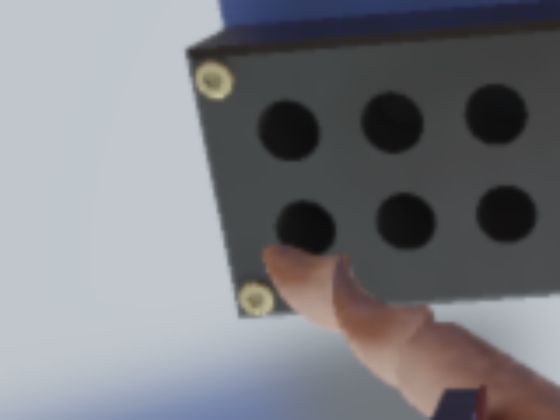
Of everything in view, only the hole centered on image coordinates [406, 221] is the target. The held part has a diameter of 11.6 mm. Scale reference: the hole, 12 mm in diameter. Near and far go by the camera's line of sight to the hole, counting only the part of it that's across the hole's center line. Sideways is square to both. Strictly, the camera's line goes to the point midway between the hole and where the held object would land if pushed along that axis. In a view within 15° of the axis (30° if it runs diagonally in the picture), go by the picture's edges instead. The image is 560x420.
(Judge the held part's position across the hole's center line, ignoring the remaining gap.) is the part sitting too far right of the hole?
no

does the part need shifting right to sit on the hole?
yes

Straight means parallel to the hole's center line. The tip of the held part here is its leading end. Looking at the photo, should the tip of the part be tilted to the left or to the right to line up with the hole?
To the right.

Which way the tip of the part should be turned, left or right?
It should be turned to the right.

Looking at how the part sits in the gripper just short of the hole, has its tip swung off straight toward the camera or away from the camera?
Its tip has swung 21° away from the camera.

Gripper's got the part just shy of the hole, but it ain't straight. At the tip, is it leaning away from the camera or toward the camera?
Away

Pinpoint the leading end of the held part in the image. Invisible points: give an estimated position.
(294, 264)

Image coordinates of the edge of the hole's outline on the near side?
(420, 196)

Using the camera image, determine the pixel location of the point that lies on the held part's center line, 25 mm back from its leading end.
(354, 306)

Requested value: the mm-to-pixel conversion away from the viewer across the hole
4.8

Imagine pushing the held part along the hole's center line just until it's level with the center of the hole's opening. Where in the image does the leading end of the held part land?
(335, 201)

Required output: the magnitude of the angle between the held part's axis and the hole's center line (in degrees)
34°
